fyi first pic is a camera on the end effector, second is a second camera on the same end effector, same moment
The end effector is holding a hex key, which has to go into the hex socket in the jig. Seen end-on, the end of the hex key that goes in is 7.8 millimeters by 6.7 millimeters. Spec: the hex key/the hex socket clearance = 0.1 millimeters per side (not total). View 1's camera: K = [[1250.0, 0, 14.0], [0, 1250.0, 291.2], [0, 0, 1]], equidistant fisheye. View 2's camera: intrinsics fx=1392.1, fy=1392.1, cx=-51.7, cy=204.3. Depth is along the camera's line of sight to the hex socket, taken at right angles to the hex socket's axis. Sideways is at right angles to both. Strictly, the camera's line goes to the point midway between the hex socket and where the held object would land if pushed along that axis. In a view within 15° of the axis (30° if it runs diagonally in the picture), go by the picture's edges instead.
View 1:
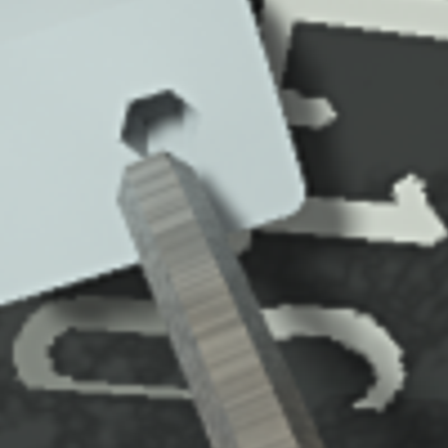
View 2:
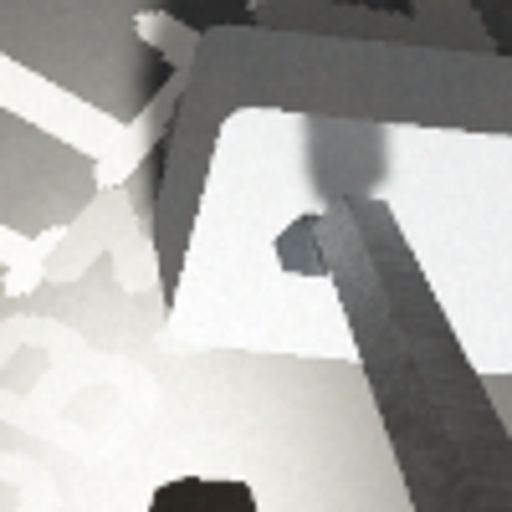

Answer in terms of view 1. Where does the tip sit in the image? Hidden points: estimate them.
(153,180)
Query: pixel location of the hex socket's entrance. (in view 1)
(160,127)
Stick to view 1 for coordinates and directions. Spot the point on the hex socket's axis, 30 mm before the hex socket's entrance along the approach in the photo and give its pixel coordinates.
(196,311)
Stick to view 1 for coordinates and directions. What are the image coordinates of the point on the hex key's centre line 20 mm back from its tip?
(217,329)
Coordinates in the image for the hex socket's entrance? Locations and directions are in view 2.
(314,245)
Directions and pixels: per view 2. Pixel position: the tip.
(355,230)
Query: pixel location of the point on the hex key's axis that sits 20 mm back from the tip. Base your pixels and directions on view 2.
(397,327)
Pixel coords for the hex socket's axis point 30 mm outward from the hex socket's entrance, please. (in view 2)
(397,481)
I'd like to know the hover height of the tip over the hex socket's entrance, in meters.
0.0026
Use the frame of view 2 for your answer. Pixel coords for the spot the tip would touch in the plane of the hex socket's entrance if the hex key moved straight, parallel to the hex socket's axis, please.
(348,214)
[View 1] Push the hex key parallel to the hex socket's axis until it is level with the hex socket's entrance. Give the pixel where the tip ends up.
(151,167)
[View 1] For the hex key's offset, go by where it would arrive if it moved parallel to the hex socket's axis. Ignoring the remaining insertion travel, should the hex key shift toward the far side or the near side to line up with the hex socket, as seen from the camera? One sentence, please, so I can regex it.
It should shift toward the near side.
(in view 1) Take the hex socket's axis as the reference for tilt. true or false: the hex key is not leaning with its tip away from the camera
true
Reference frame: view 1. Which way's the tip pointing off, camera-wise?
Toward the camera.
